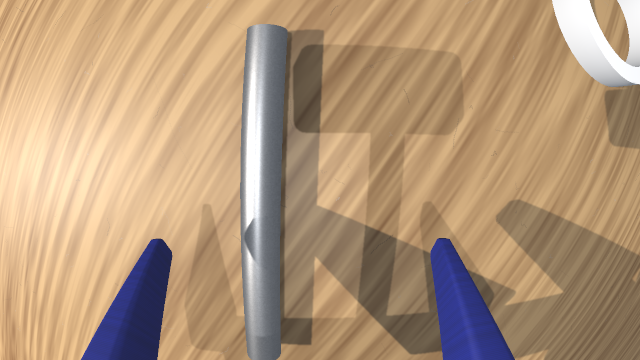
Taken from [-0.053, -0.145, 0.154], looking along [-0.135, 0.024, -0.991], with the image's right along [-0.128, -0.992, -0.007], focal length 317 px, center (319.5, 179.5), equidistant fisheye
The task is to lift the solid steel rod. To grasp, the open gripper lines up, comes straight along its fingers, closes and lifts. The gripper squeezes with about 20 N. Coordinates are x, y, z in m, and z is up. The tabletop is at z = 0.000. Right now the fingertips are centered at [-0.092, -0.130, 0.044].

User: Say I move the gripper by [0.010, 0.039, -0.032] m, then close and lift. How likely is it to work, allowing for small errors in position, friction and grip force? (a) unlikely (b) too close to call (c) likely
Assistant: c

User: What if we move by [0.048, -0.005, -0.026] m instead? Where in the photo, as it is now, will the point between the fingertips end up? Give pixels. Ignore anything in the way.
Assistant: [296, 118]

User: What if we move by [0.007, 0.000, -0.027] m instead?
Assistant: [298, 213]

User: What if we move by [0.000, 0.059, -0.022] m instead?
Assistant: [177, 243]

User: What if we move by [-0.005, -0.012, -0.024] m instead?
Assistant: [329, 237]

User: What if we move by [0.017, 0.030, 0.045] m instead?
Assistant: [148, 256]
